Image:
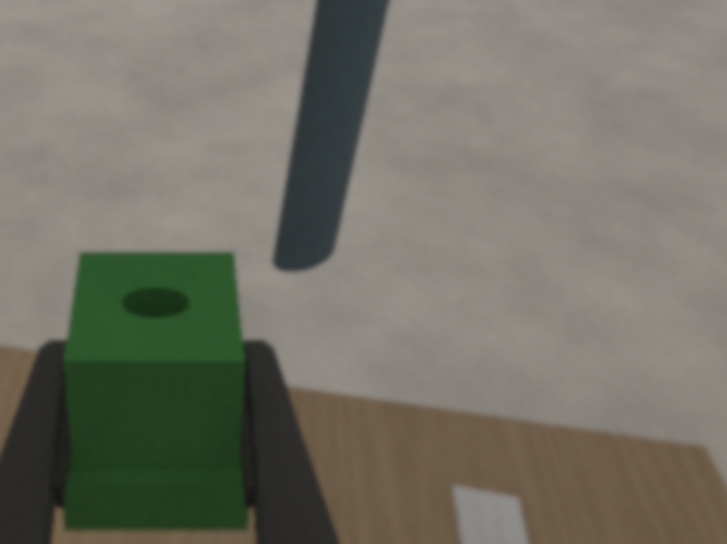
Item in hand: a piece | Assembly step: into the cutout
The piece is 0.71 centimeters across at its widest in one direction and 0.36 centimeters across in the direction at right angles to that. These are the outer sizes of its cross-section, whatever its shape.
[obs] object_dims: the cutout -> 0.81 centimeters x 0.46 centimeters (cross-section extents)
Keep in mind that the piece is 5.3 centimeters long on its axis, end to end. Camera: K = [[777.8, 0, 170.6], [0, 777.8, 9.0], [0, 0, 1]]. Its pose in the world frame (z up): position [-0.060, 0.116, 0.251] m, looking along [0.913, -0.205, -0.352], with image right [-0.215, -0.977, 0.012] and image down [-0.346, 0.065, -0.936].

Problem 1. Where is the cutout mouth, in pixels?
(155, 302)
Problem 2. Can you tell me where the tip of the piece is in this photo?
(303, 257)
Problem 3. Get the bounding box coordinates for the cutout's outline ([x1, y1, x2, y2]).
[121, 287, 189, 317]
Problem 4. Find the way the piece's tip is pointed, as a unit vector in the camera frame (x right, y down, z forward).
[-0.06, 0.87, 0.48]
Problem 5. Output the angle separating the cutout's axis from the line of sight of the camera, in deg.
43 degrees
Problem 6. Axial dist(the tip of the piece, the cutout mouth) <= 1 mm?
No
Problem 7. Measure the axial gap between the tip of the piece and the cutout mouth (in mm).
18 mm
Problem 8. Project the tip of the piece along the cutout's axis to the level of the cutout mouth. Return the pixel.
(290, 382)
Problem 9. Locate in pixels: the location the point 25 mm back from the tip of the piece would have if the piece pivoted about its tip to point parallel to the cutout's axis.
(326, 26)
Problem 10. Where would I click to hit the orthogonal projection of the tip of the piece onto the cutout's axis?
(154, 183)
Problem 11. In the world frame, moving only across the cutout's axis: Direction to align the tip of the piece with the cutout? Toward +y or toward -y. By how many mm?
+y, 12 mm
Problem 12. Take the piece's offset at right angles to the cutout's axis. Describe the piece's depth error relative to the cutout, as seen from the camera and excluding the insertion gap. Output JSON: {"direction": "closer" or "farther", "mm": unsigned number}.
{"direction": "closer", "mm": 10}
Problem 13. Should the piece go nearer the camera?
No
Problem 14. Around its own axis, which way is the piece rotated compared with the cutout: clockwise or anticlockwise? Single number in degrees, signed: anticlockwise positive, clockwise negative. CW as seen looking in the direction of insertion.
31
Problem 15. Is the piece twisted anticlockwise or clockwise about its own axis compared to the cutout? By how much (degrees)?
Anticlockwise, 31 degrees
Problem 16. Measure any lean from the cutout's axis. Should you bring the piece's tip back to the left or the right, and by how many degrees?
The right, 4°
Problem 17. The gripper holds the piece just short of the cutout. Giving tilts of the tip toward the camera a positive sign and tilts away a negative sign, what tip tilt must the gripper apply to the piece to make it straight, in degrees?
+2°
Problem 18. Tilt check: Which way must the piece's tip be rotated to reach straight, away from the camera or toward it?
The tip must be rotated 2° toward the camera.
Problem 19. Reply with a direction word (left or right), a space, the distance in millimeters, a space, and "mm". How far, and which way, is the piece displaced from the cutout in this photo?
right 15 mm
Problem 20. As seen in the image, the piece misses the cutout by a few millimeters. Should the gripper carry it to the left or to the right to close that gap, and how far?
To the left, 15 mm
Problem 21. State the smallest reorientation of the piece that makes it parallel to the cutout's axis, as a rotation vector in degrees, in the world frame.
[-3, 3, 0]
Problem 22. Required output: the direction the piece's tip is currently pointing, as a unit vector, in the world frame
[0.15, 0.02, -0.99]
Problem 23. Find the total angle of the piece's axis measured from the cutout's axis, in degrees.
4 degrees
